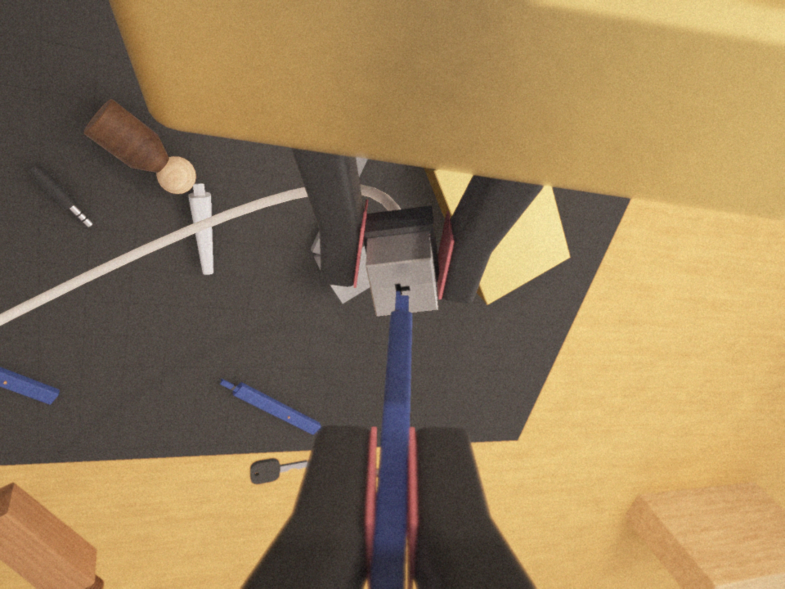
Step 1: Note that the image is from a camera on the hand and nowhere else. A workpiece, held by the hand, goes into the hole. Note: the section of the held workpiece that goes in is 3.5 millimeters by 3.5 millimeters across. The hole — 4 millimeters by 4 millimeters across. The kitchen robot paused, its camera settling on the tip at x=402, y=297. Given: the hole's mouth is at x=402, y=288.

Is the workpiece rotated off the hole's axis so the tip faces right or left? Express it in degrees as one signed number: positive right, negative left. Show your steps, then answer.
Tip at x=402, y=297
50 mm back along its center line: x=395, y=438
If it were straight, that would be at x=404, y=449
The difference has a component of 8.7 px left
At about 5.05 px/mm, that's 8.7 / 5.05 = 1.7 mm
Its back end leans asin(1.7 / 50) = 2° that way, so its tip points right
Final answer: 2
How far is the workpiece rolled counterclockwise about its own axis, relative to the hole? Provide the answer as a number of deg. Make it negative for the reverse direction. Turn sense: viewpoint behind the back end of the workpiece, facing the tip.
-9
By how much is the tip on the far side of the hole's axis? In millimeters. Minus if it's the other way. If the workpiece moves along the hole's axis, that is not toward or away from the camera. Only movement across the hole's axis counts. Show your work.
Tip at x=402, y=297, hole at x=402, y=288
Gap along the axis ≈ 5.9 mm
Pushed straight in, it lands at x=402, y=284
Its miss has a component of 4.9 px to the near side
Scale that way ≈ 2.93 px/mm
Offset = 4.9 / 2.93 = 1.7 mm
Final answer: -1.7
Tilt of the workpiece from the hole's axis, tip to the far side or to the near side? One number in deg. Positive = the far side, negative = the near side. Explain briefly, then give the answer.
If it were straight, the workpiece would be seen about 37° from end-on
It's seen about 34° from end-on
Its back end leans 37 - 34 = 3° to the near side, so its tip points to the far side
Final answer: 3
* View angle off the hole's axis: 37 degrees
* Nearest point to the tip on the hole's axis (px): x=402, y=302
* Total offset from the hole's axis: 1.7 mm
